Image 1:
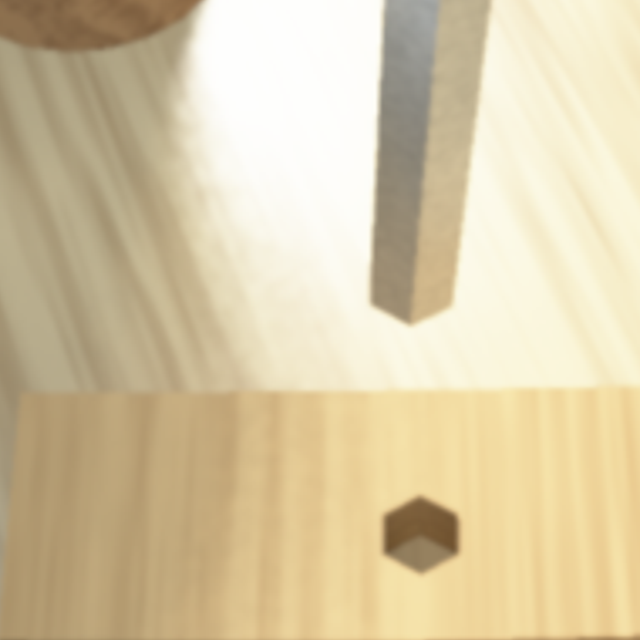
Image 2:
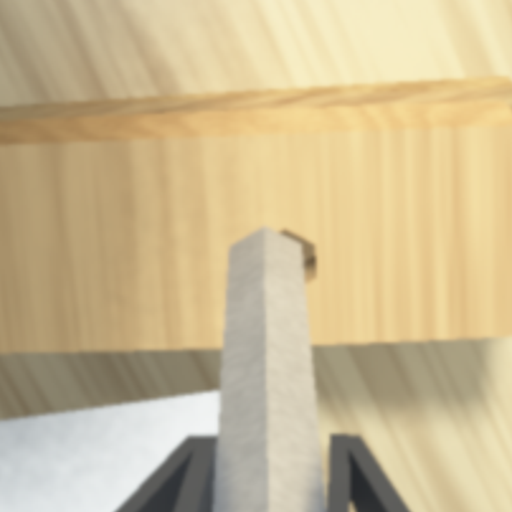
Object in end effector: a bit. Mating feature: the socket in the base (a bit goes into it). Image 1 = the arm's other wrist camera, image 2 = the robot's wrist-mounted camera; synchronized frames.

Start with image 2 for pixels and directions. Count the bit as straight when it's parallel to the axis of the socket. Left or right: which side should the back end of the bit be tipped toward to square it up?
Left
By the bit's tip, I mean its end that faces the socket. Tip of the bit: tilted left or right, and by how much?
Left by 2.9°
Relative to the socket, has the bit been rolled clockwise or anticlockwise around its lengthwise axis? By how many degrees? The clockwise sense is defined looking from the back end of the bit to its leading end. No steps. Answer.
clockwise, 1.4°
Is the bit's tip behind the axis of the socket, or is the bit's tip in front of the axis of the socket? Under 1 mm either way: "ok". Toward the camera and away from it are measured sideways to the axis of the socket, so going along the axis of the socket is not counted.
in front
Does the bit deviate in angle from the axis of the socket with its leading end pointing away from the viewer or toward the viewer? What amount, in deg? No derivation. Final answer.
toward, 1.5°
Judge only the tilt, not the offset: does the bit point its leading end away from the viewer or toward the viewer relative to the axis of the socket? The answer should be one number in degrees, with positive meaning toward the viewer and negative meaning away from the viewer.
1.5
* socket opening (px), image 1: (420, 534)
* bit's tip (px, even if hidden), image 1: (410, 288)
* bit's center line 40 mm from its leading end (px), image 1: (431, 42)
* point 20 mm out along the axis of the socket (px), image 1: (421, 456)
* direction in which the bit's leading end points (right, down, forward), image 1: [-0.06, 0.52, 0.85]
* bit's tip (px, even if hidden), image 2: (265, 263)
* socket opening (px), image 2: (286, 262)
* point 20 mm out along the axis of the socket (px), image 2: (281, 308)
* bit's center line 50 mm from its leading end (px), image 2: (269, 465)
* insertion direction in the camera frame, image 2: [-0.04, -0.24, 0.97]
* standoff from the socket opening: 35 mm
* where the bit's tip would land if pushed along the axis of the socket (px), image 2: (276, 187)
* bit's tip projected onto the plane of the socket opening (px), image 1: (411, 446)
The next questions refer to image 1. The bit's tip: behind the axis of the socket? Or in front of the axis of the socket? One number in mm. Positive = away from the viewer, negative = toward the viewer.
11
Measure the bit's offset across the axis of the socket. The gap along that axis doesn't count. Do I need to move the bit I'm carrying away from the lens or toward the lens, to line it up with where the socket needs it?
I need to move it toward the lens.
